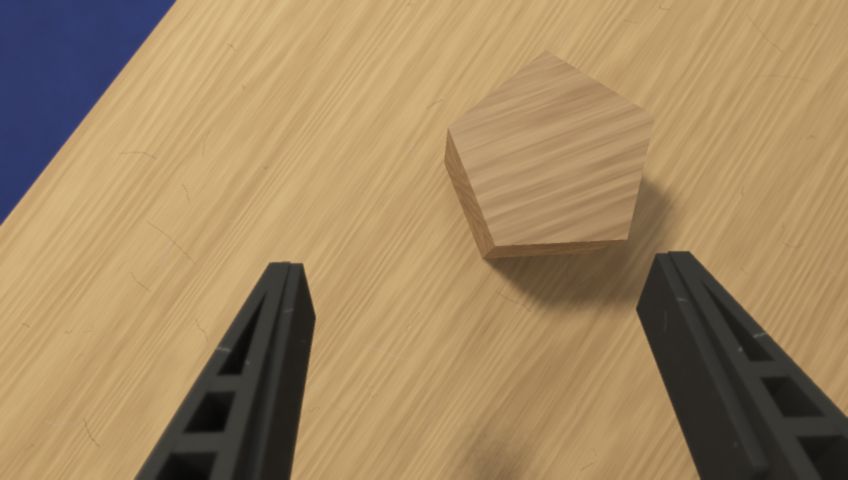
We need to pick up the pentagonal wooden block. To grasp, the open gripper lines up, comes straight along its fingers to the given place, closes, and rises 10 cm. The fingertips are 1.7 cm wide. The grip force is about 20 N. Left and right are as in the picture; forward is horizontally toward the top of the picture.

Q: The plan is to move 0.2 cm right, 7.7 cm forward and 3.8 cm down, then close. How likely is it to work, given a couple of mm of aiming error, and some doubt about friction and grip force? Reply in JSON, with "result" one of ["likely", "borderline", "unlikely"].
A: {"result": "unlikely"}

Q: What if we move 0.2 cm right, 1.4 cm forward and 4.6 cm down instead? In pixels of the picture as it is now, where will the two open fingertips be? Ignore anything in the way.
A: (351, 245) and (587, 238)

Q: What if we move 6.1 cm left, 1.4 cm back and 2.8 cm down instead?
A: (86, 349) and (356, 341)
